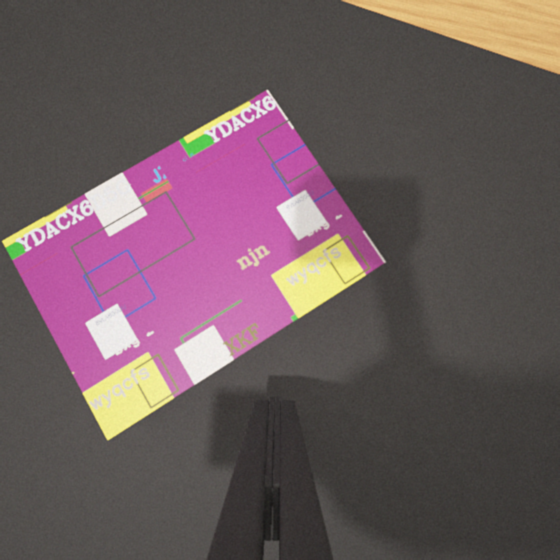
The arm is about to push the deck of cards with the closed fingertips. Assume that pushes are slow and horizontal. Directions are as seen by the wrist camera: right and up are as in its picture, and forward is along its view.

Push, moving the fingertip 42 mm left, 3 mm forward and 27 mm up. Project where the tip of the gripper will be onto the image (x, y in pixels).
(149, 333)

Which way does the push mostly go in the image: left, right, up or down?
left

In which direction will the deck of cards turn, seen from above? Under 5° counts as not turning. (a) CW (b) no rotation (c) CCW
a

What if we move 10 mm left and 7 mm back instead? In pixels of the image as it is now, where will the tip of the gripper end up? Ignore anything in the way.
(241, 428)

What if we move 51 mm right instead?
(433, 418)

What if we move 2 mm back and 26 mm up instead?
(274, 340)

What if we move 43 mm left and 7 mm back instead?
(132, 429)
